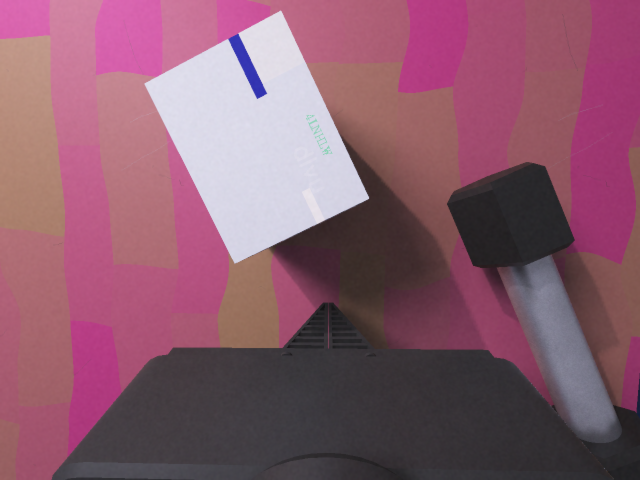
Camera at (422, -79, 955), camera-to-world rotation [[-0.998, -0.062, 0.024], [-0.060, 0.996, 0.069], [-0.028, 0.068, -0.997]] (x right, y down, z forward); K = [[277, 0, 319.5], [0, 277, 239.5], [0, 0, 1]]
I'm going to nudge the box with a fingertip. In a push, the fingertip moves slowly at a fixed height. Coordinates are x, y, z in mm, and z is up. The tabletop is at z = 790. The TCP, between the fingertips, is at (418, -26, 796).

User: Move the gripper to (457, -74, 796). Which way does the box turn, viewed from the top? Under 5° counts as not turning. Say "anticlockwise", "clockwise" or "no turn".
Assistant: clockwise

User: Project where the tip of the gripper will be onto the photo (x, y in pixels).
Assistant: (266, 225)

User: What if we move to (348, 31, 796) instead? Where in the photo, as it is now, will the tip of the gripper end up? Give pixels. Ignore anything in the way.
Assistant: (440, 414)
